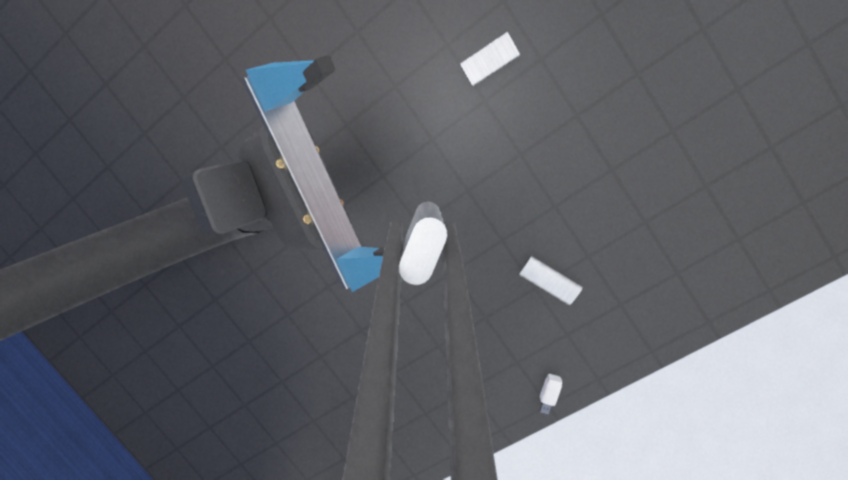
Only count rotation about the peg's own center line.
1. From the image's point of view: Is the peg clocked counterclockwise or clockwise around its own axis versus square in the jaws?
clockwise
